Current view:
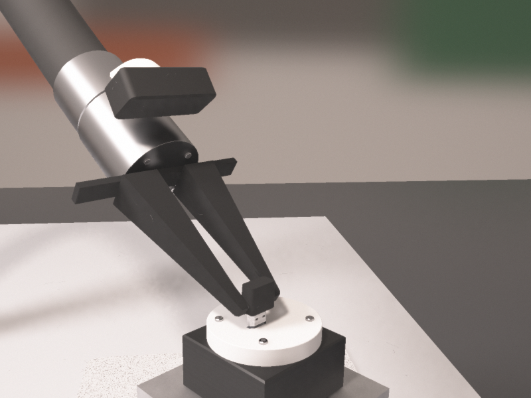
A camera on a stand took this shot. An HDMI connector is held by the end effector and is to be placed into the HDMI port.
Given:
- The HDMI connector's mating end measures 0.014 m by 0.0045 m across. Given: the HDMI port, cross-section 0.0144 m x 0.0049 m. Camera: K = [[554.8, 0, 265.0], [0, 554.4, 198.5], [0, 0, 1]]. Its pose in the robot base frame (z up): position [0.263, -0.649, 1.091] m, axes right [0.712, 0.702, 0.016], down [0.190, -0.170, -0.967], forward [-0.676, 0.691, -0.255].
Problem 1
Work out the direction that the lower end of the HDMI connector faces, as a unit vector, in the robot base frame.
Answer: [-0.01, 0.00, -1.00]
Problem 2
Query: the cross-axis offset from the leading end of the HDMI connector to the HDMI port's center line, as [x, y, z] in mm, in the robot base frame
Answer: [0.0, 0.0, 0.0]
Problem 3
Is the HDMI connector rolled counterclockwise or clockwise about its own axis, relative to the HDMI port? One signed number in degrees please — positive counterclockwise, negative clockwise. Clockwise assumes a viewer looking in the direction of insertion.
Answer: 0
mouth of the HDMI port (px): [257, 324]
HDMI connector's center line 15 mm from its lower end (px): [258, 300]
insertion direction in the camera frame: [-0.02, 0.97, 0.25]
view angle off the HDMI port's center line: 62 degrees
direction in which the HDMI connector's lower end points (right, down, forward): [-0.02, 0.96, 0.26]
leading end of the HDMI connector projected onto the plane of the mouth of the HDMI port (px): [257, 324]
